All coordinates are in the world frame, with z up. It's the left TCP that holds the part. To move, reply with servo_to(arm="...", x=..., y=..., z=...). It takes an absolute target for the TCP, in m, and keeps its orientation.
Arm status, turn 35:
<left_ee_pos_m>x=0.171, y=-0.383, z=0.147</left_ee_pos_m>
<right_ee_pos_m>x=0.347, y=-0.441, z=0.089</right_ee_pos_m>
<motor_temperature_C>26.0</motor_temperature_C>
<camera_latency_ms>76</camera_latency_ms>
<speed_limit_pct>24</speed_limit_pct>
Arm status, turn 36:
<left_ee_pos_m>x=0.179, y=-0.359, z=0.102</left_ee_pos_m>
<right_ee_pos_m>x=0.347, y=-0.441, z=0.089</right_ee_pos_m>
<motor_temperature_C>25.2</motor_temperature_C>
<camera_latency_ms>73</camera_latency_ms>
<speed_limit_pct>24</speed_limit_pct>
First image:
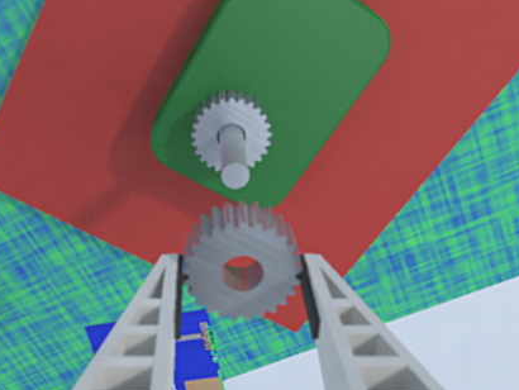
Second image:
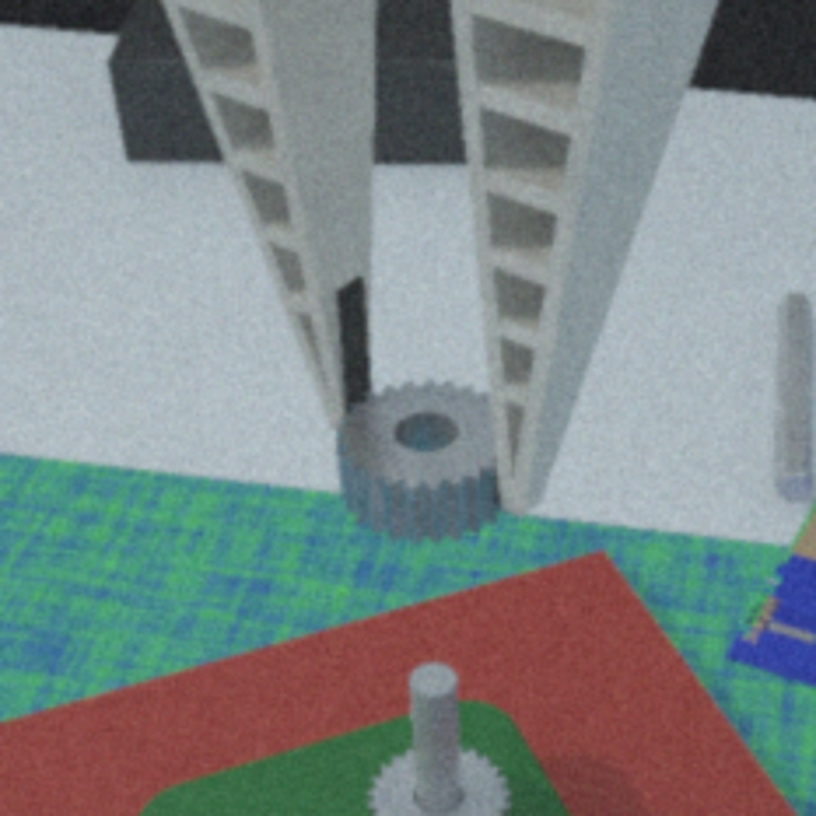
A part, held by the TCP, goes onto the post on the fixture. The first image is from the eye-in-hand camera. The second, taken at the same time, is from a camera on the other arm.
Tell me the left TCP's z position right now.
0.102
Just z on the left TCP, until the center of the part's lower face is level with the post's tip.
servo_to(arm="left", x=0.179, y=-0.359, z=0.064)
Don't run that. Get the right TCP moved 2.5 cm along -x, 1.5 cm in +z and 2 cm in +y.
servo_to(arm="right", x=0.322, y=-0.421, z=0.104)
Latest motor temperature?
25.2 C
